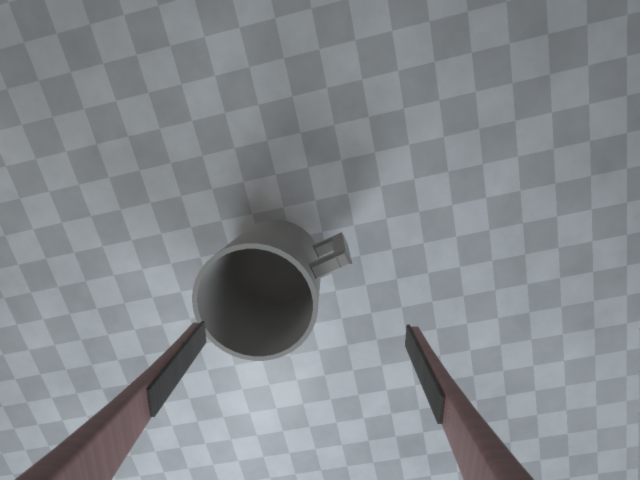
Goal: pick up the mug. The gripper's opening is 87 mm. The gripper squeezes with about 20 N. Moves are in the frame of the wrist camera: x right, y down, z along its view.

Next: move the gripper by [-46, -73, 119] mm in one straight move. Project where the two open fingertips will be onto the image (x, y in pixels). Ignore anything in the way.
[202, 199] and [308, 200]

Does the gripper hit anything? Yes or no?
No
